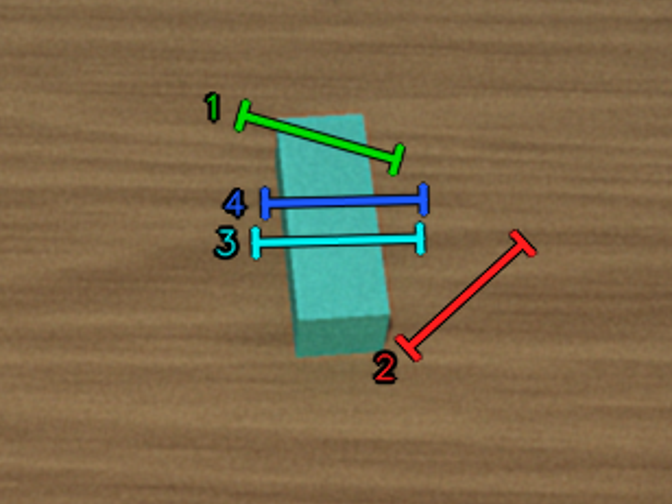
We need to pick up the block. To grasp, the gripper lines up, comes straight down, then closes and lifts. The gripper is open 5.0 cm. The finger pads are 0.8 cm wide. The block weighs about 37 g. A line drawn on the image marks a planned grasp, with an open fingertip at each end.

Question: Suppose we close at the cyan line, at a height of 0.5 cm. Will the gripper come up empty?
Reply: No
